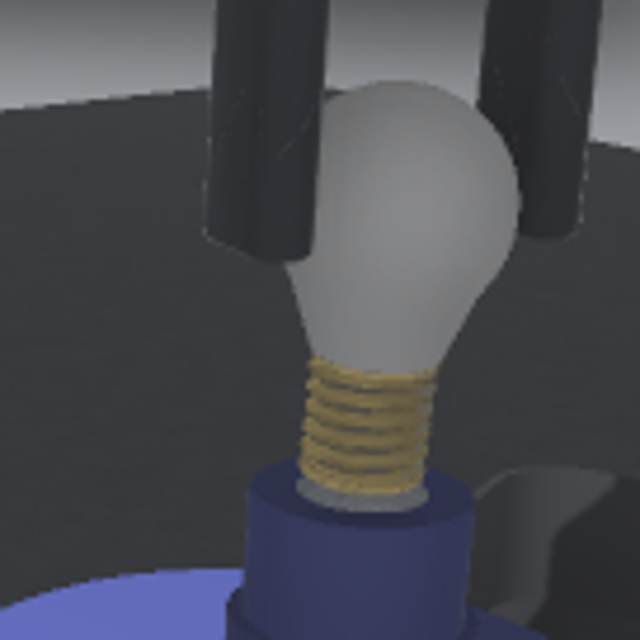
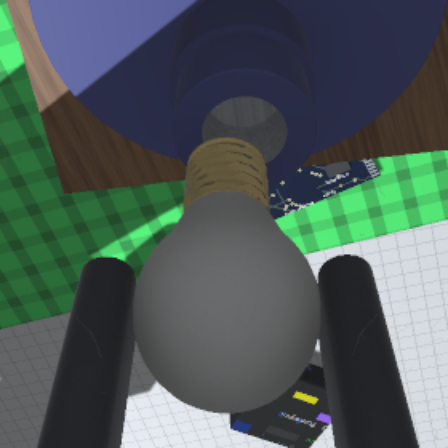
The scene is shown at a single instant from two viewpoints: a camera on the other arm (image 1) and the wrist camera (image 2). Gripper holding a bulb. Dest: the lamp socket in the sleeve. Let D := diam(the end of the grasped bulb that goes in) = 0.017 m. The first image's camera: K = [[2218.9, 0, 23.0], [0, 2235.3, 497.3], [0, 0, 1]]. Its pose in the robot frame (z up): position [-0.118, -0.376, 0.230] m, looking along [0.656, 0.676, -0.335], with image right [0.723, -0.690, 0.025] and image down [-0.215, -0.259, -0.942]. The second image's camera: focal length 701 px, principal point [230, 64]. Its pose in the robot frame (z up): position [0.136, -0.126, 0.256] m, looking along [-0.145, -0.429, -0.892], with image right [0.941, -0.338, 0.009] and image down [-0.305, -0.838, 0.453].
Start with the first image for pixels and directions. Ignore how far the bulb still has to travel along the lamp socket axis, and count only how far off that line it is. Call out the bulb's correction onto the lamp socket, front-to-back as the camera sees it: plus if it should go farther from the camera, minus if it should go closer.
+6.5 mm
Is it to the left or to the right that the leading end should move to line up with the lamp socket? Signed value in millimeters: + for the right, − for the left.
0.4
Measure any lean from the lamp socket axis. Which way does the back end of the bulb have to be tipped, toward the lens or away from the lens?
Away from the lens
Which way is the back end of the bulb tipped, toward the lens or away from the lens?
Toward the lens
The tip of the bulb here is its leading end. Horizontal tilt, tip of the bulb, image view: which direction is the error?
Left
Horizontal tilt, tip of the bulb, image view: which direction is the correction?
Right
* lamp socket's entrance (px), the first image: [361, 489]
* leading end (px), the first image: [360, 472]
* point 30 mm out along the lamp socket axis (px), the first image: [379, 272]
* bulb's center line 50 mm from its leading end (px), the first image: [407, 97]
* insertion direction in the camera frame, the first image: [-0.02, 0.94, 0.34]
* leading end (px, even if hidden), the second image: [226, 167]
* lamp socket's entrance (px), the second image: [244, 133]
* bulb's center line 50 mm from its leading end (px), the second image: [227, 384]
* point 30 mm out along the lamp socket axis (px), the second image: [249, 227]
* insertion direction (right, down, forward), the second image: [-0.01, -0.45, 0.89]
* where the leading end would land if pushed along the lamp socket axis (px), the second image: [226, 154]
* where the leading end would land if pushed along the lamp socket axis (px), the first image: [357, 505]
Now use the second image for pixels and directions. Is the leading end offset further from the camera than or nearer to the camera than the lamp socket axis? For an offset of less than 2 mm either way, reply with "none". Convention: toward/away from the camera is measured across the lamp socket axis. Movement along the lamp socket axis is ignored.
further
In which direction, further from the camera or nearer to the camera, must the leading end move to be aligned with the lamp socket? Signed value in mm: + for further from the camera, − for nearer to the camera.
-5.1
